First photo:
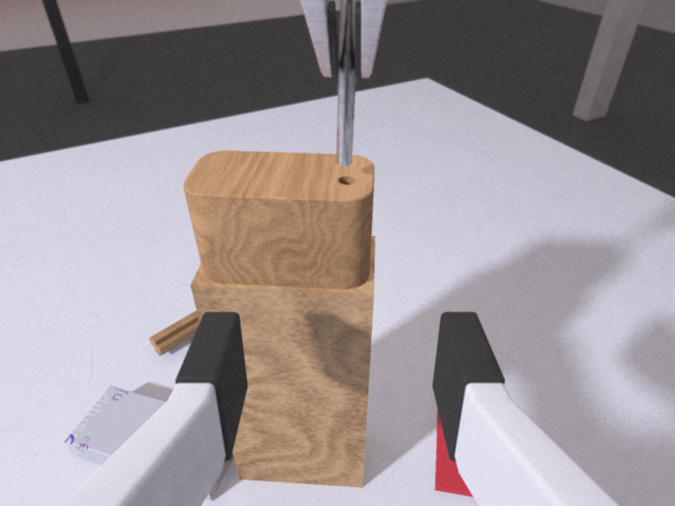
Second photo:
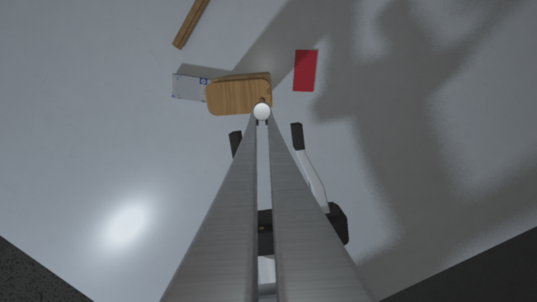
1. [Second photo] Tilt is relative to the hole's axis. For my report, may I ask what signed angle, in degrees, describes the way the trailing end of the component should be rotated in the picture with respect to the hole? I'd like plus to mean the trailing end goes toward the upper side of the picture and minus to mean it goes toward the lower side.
-2.8°

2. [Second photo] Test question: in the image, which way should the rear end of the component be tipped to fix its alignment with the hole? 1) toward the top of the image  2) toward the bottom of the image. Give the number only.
2

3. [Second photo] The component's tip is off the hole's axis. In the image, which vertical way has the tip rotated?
Down

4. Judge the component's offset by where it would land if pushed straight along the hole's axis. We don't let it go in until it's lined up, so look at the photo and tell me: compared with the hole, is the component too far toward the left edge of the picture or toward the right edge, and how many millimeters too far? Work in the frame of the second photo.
Toward the left edge, 0.8 mm

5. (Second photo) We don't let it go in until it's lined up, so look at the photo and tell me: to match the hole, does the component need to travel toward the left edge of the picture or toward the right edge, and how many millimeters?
Toward the right edge, 0.8 mm
